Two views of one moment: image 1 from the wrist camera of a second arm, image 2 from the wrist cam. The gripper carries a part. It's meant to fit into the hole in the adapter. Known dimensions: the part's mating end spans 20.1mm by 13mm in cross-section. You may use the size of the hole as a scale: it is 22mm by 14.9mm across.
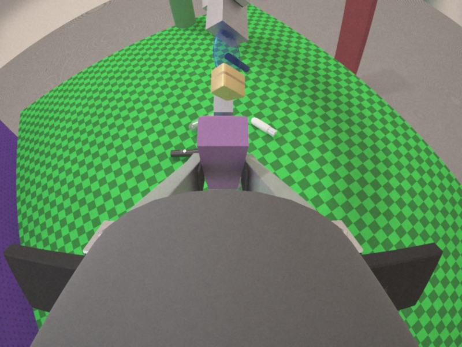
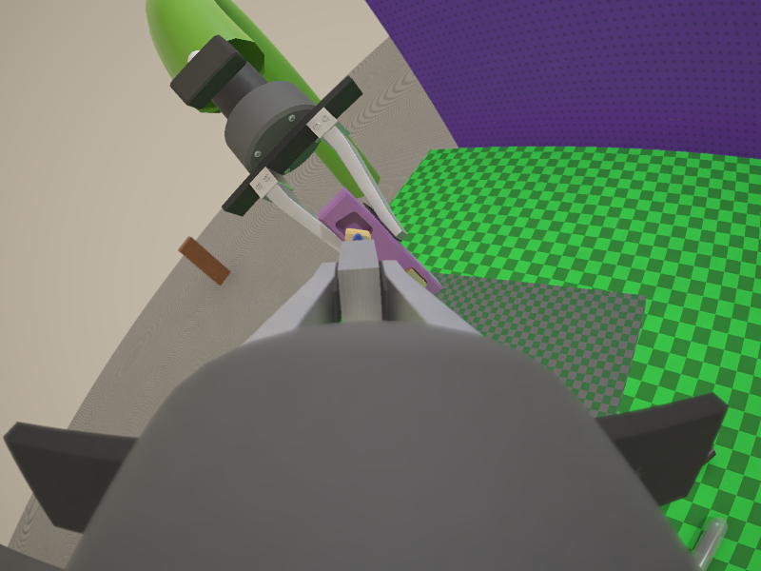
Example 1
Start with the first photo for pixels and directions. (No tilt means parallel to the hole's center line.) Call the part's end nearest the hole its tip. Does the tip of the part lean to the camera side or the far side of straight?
It leans to the far side, by 8°.

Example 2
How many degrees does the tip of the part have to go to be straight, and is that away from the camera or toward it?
8°, toward the camera

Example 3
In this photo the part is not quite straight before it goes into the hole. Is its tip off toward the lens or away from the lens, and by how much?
Away from the lens, 8°

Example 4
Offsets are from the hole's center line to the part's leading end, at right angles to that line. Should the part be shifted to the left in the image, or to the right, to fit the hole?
It should be shifted to the left.

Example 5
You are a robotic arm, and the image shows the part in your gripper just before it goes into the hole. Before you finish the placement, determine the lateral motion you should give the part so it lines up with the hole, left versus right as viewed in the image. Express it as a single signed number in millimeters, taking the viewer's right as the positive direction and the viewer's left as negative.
-1.9 mm

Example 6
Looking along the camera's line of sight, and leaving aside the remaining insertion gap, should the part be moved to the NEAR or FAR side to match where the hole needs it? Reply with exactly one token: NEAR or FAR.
NEAR

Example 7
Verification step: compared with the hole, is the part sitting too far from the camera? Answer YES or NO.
YES
